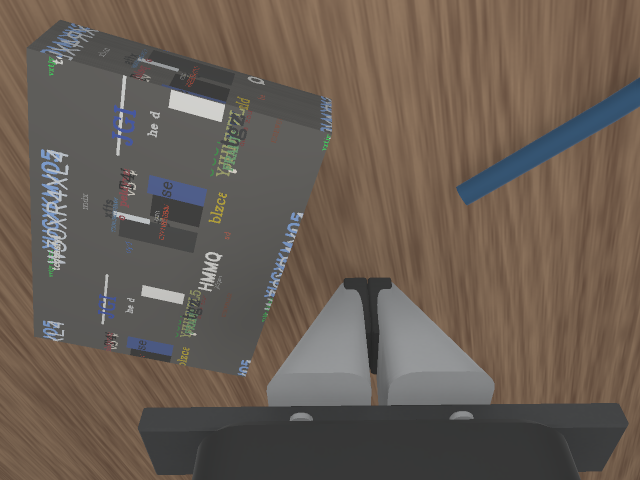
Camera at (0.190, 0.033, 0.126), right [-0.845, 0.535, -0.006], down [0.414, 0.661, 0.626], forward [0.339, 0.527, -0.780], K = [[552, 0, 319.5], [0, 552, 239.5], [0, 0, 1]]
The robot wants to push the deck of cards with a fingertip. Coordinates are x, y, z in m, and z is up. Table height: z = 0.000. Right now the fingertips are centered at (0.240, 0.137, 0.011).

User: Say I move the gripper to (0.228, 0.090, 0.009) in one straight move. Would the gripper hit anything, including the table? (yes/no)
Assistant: yes

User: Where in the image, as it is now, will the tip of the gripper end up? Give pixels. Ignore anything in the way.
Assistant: (316, 157)

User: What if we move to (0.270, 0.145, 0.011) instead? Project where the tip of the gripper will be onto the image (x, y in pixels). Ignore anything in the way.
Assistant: (296, 350)
